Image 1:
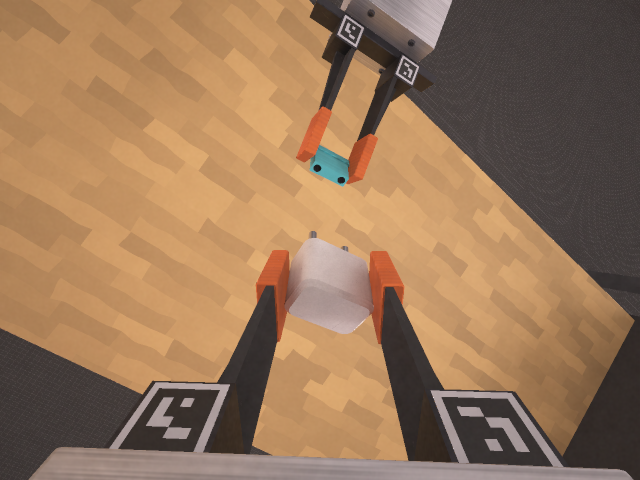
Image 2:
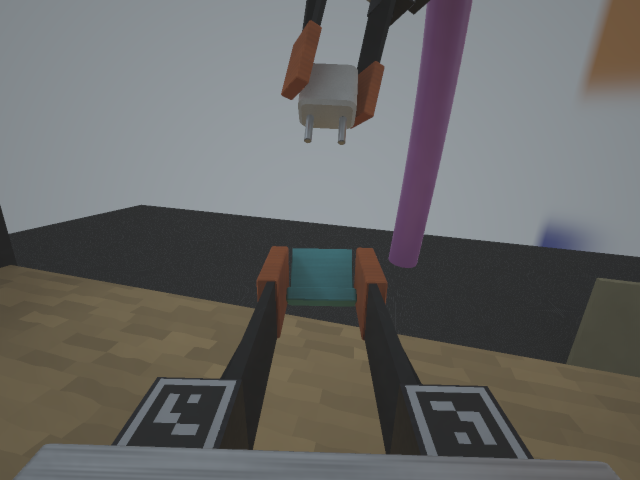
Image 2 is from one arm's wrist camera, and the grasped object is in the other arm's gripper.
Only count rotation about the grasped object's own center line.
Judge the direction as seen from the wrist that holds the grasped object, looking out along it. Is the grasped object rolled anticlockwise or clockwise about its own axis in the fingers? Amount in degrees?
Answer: Clockwise, 30°

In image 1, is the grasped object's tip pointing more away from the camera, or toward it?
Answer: Away
